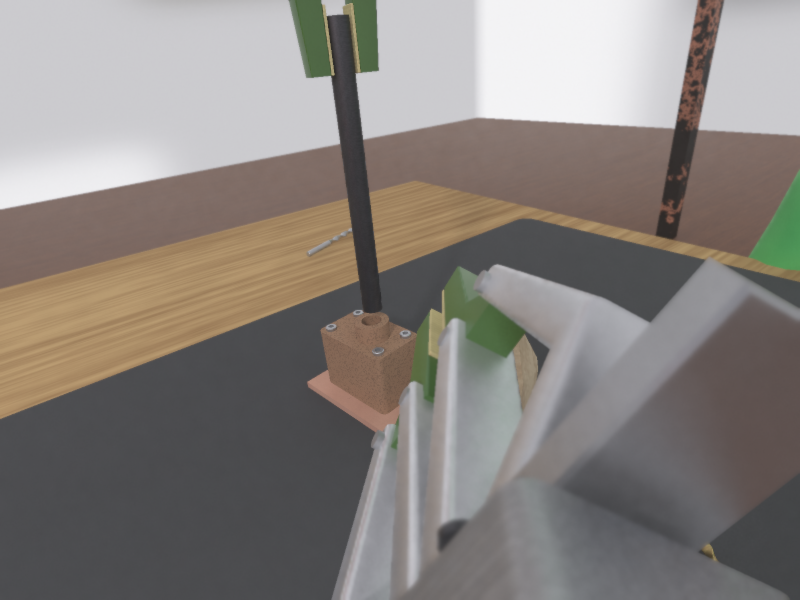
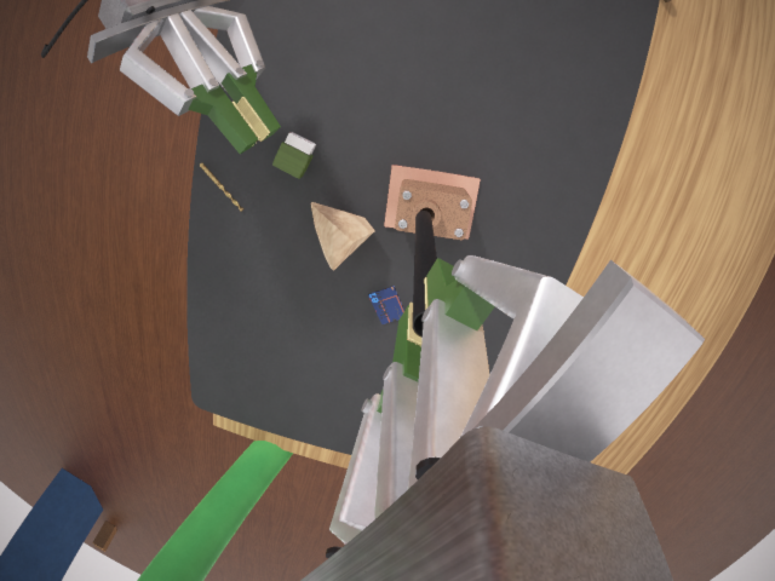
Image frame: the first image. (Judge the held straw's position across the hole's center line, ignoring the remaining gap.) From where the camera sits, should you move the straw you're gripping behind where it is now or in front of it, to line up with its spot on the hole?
Behind

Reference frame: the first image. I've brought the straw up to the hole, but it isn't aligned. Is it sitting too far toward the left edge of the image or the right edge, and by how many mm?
The right edge, 2 mm
